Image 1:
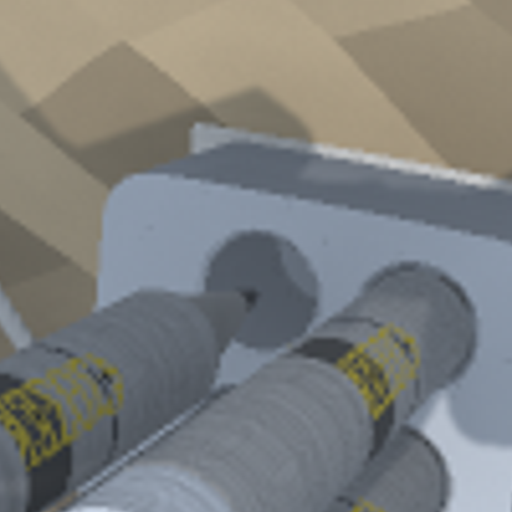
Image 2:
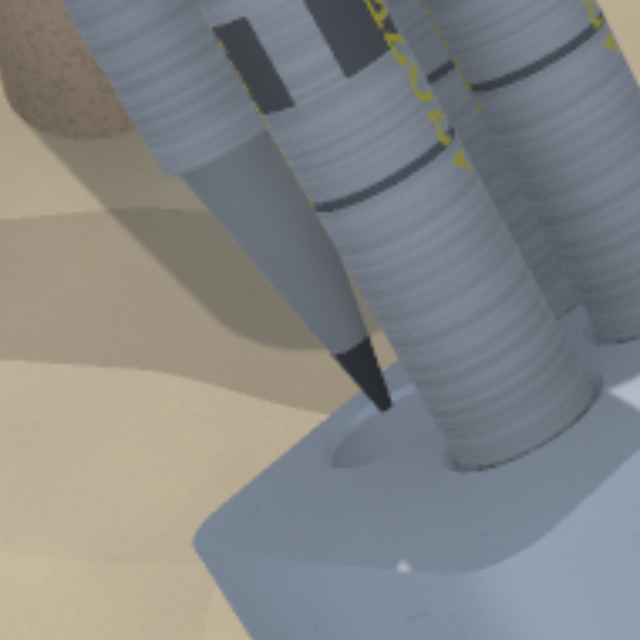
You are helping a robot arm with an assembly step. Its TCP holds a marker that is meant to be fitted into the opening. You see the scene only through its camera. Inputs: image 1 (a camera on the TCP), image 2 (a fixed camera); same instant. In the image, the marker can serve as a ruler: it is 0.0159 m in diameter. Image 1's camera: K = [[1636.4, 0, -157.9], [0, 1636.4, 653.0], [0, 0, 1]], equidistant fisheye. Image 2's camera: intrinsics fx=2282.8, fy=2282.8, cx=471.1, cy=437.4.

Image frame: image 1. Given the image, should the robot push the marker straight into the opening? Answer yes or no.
Yes. It's lined up and straight, so slide it straight in.
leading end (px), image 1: (253, 294)
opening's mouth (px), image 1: (258, 293)
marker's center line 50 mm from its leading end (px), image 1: (108, 382)
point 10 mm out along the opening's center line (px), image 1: (234, 308)
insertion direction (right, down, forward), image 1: [0.54, -0.39, 0.75]
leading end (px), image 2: (386, 408)
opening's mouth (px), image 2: (395, 419)
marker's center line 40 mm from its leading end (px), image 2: (205, 95)
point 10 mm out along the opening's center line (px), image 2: (352, 345)
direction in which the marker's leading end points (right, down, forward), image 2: [0.46, 0.82, 0.35]
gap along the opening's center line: 1.7 mm
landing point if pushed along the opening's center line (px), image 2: (394, 420)
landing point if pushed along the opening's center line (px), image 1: (257, 292)
